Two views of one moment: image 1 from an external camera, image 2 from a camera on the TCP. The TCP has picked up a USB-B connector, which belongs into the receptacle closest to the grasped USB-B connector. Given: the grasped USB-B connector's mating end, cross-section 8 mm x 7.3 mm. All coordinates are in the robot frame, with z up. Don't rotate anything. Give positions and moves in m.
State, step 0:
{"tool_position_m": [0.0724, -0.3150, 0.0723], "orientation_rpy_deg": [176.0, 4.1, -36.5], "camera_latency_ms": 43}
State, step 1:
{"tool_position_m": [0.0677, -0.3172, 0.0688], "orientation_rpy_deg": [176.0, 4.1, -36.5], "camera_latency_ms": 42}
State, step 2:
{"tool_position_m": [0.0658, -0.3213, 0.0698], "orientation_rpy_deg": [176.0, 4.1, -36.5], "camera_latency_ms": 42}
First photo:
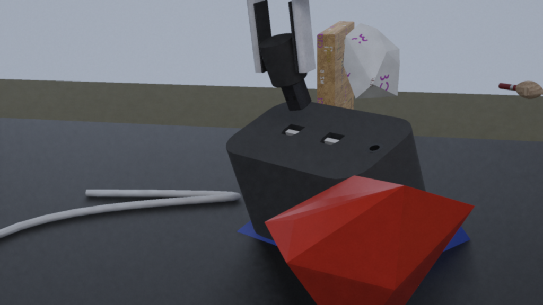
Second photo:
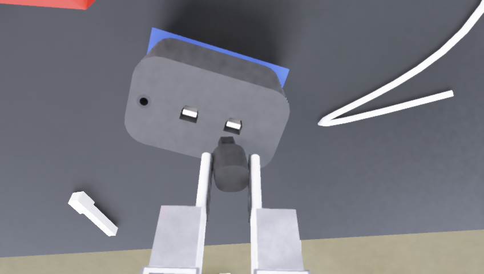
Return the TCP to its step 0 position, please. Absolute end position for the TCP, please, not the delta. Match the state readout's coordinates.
[0.0724, -0.3150, 0.0723]
